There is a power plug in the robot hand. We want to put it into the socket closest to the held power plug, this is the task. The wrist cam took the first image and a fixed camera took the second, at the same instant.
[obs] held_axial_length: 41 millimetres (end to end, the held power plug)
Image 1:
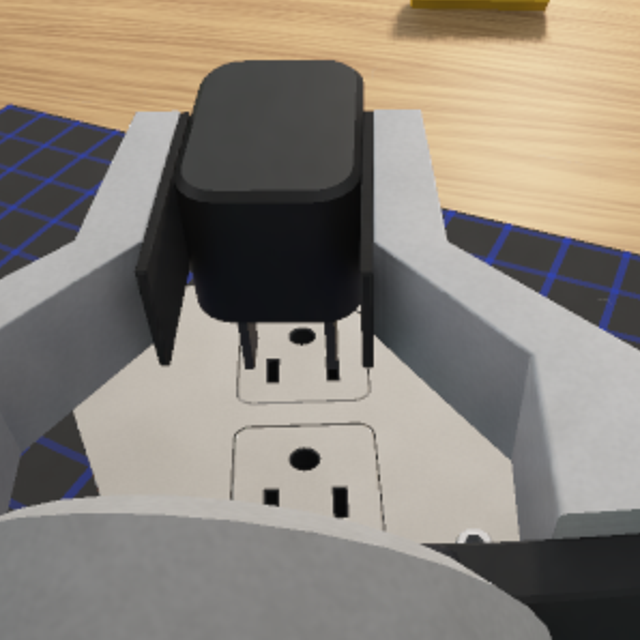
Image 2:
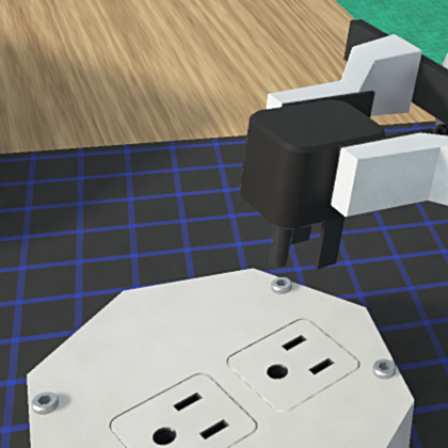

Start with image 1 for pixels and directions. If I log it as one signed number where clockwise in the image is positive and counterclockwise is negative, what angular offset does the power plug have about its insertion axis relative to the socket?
4°
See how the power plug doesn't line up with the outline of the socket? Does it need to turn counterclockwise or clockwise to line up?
counterclockwise
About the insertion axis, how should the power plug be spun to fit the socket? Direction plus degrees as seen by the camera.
CCW 4°
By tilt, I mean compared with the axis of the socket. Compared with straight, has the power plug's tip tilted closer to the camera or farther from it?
Farther from the camera.
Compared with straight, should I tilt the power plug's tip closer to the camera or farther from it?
Closer to the camera.
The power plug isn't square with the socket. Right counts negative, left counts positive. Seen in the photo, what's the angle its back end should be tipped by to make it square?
-2°
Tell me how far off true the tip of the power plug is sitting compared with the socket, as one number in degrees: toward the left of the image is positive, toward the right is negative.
-2°
